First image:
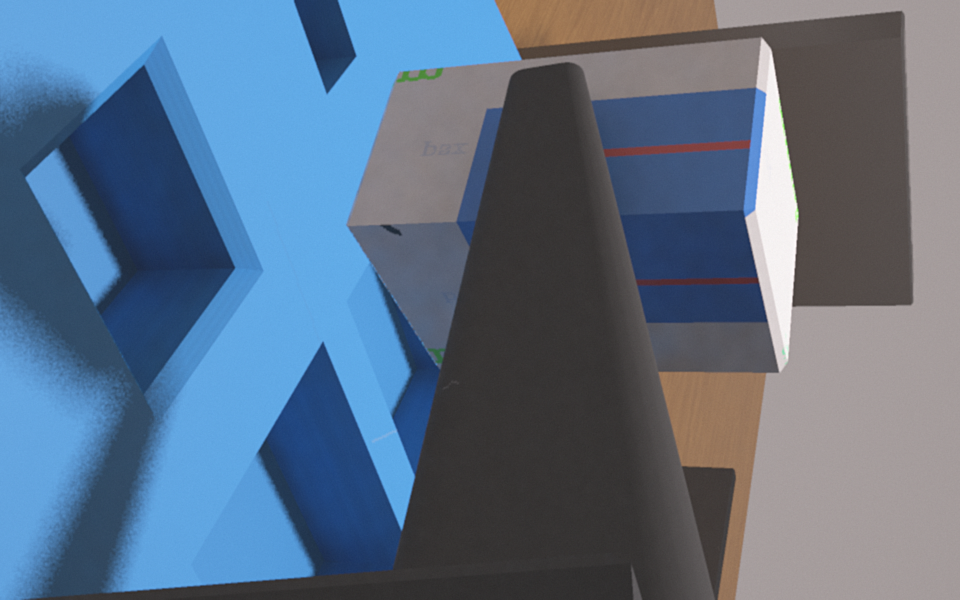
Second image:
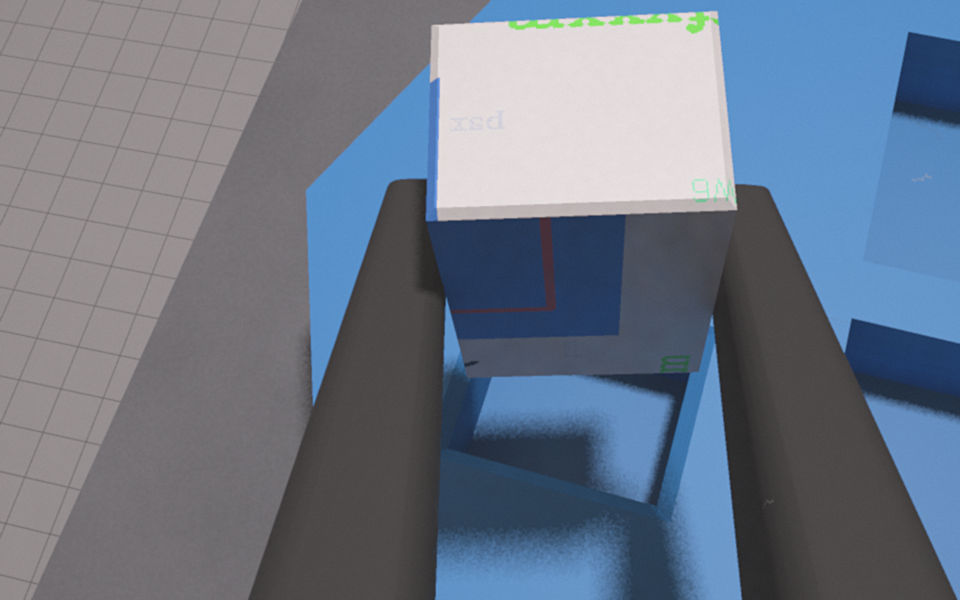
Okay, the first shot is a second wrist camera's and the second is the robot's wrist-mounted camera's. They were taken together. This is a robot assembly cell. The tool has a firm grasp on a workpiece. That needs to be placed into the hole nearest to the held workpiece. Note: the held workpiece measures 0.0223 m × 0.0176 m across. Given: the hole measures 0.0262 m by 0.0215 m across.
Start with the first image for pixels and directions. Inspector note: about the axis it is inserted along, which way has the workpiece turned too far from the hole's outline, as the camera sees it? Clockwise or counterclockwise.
counterclockwise

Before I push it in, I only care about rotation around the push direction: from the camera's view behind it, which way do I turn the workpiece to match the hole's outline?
Clockwise

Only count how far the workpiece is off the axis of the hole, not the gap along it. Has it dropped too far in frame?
Yes
